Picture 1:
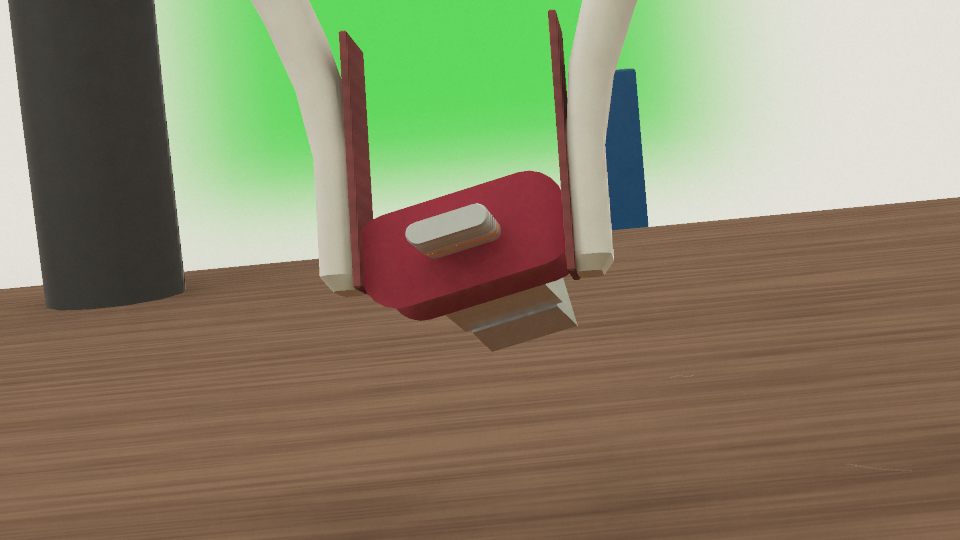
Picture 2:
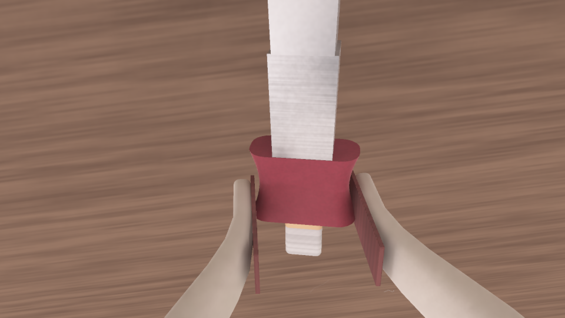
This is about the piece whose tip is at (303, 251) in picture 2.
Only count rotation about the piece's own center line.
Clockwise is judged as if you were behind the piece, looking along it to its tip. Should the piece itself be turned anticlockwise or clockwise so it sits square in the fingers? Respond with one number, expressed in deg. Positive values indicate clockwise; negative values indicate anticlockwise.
-13
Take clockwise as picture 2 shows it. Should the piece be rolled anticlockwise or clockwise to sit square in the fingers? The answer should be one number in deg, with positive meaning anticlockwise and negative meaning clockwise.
+13
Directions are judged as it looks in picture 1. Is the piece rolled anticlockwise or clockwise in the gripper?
Anticlockwise
